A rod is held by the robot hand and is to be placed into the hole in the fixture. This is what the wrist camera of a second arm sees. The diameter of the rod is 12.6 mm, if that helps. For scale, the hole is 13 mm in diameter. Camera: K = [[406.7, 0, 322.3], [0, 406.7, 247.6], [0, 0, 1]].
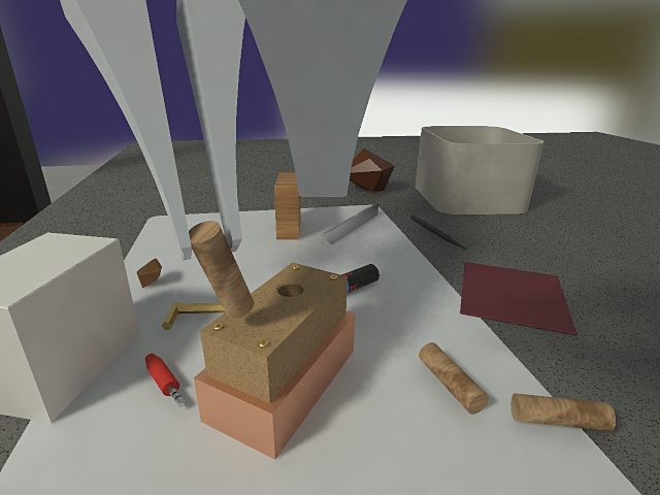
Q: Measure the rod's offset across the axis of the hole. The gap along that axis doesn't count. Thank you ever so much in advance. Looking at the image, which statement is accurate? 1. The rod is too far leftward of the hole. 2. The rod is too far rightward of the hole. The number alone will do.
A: 1
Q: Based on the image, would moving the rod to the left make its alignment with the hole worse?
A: Yes
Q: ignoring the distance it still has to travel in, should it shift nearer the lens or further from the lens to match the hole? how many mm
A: further from the lens, 27.9 mm
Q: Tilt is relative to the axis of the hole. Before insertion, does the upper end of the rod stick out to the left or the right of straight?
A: left
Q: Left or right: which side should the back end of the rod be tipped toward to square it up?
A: Right
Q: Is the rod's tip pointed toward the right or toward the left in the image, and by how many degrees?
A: Toward the right, 14°
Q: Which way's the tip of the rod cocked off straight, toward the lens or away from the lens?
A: Away
